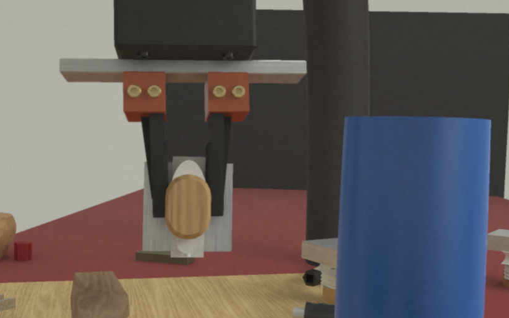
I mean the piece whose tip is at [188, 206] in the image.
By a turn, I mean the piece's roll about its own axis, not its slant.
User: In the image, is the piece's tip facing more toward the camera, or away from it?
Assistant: toward
